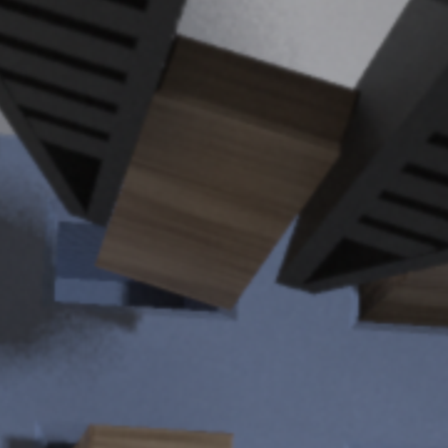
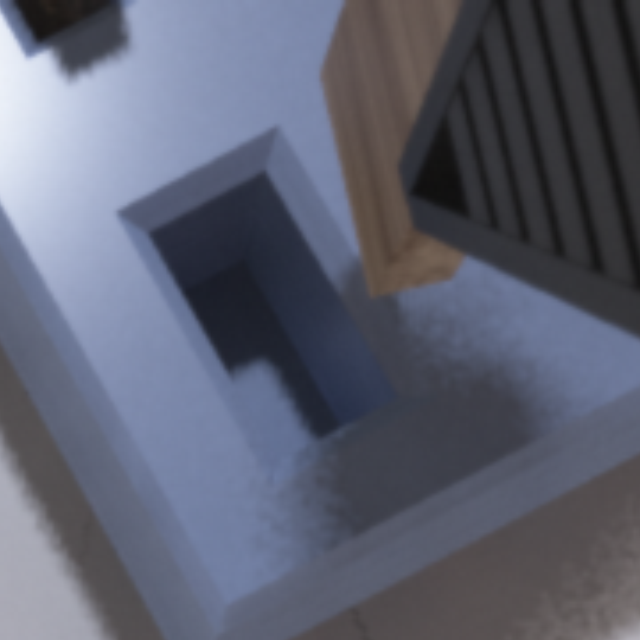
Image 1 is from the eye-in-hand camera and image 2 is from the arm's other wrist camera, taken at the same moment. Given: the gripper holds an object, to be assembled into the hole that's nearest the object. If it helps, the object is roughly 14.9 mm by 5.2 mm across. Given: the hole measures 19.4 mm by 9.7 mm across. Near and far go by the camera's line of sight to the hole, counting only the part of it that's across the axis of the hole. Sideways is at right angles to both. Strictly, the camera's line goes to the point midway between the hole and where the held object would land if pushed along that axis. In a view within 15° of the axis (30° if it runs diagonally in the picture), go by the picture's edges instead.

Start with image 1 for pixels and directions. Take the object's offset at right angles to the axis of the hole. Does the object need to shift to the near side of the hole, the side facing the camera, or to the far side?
far
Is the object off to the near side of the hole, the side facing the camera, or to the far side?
near
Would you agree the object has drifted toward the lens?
Yes
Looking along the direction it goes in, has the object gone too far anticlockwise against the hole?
No
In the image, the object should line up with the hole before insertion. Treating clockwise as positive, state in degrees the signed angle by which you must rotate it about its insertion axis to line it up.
-16°
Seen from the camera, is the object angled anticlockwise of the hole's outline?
No
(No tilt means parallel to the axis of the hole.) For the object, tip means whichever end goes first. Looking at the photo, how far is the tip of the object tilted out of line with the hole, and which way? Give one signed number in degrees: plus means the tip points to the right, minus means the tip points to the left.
3°
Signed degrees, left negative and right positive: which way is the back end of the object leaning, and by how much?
-3°
